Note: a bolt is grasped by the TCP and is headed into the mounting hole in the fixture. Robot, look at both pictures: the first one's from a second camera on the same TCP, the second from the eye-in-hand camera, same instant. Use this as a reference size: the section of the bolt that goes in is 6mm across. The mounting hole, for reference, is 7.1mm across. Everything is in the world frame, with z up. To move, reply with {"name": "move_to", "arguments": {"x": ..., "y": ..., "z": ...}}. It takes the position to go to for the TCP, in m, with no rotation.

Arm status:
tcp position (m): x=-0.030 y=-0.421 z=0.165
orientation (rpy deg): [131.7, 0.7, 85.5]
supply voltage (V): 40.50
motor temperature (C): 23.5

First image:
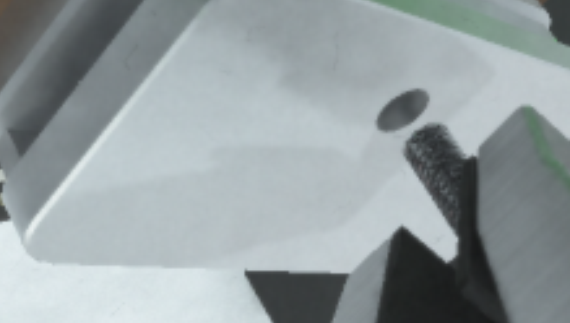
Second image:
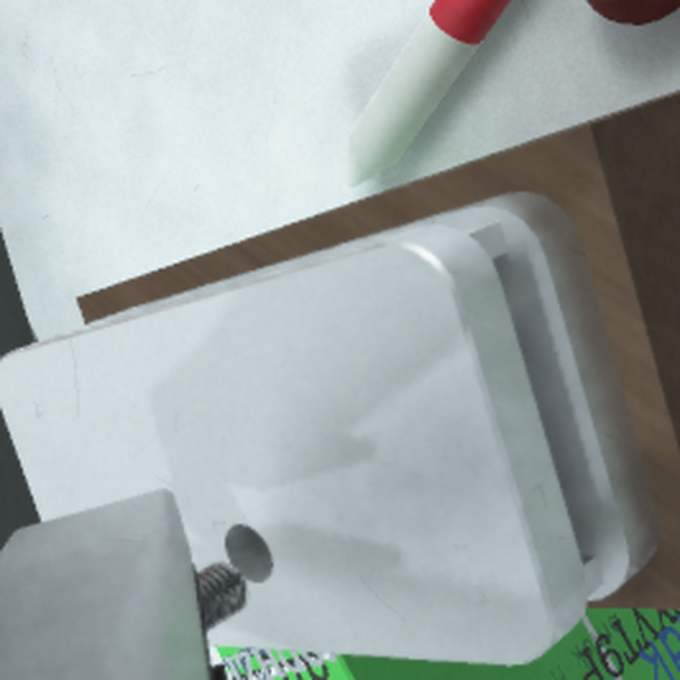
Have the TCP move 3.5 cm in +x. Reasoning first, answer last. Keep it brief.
Now at x=-0.030 y=-0.421 z=0.165
Move by x=0.035 y=0.000 z=0.000
x: -0.030 + 0.035 = 0.005
y: -0.421 + 0.000 = -0.421
z: 0.165 + 0.000 = 0.165
So: {"name": "move_to", "arguments": {"x": 0.005, "y": -0.421, "z": 0.165}}
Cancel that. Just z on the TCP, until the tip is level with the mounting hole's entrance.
{"name": "move_to", "arguments": {"x": -0.030, "y": -0.421, "z": 0.159}}
